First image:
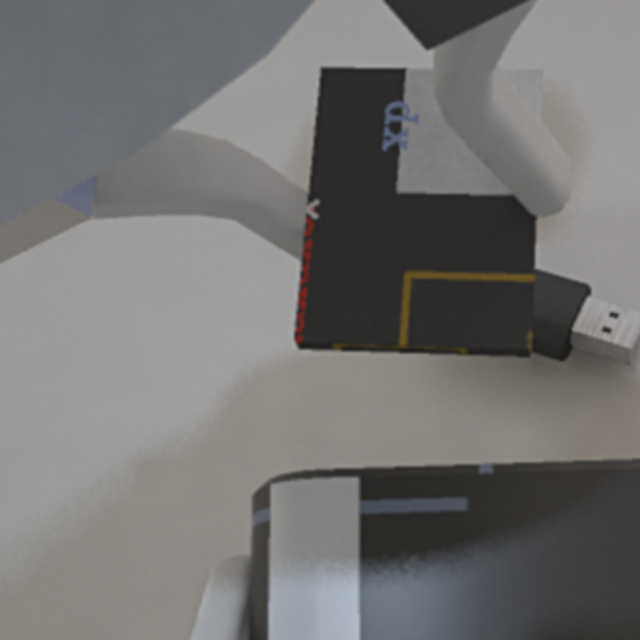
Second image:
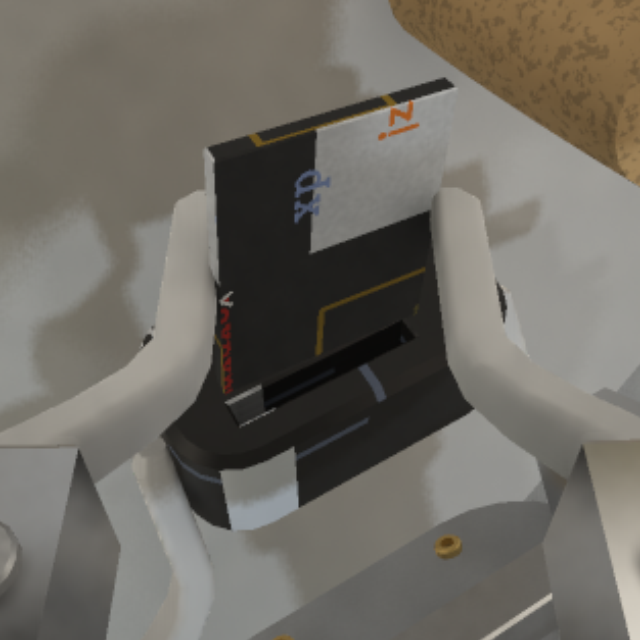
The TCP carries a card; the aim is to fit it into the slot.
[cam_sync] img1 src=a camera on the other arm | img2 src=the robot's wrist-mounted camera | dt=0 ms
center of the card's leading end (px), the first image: [412, 350]
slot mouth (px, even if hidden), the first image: [445, 478]
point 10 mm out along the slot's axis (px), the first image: [443, 386]
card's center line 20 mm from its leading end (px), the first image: [425, 173]
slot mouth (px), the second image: [324, 368]
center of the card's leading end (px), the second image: [320, 346]
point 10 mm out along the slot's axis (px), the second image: [324, 320]
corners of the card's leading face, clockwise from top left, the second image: [216, 380], [406, 302], [416, 314], [224, 395]
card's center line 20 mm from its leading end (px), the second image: [330, 215]
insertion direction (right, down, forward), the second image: [0.01, 0.72, 0.70]
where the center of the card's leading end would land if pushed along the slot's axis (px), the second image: [322, 405]
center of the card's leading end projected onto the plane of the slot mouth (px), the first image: [414, 468]

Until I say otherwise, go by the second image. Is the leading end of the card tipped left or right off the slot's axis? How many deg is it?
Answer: 3° left

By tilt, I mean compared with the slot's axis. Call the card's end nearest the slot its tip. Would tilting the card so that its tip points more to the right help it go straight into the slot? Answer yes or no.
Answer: yes

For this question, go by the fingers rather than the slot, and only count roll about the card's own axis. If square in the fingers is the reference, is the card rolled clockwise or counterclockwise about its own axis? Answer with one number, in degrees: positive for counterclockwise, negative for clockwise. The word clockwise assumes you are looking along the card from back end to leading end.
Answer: 29

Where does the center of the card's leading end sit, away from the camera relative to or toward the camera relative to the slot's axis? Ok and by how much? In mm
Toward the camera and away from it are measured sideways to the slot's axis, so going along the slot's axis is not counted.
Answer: 5.1 mm toward

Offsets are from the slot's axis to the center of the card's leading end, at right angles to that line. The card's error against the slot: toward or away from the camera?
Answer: Toward

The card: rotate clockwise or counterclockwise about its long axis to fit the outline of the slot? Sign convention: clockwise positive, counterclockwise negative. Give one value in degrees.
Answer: -1

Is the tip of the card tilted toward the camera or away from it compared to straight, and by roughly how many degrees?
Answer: Toward the camera, 3°
